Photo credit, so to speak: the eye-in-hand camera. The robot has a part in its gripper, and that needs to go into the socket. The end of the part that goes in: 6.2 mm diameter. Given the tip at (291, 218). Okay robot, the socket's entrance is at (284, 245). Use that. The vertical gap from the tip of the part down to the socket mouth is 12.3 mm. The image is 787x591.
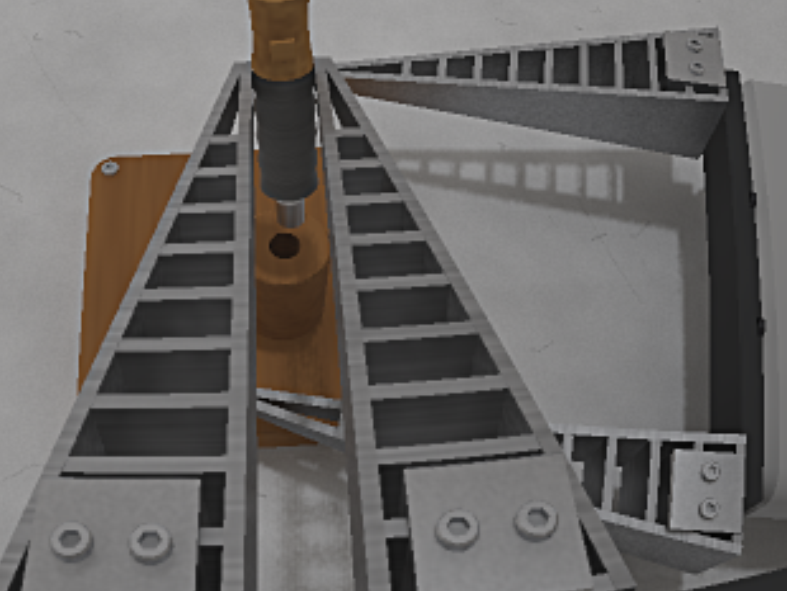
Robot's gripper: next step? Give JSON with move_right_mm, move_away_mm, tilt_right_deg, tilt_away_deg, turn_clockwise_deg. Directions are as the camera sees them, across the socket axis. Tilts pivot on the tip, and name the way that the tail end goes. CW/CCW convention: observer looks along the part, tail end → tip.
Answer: {"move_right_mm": -1.2, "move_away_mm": 1.3, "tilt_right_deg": 4, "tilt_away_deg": -12, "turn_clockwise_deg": 0}
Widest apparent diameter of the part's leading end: 29 px
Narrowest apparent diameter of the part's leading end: 19 px
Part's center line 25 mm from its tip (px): (286, 125)
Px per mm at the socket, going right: 4.4
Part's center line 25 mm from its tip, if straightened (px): (294, 143)
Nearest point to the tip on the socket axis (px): (285, 213)
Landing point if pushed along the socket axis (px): (289, 250)
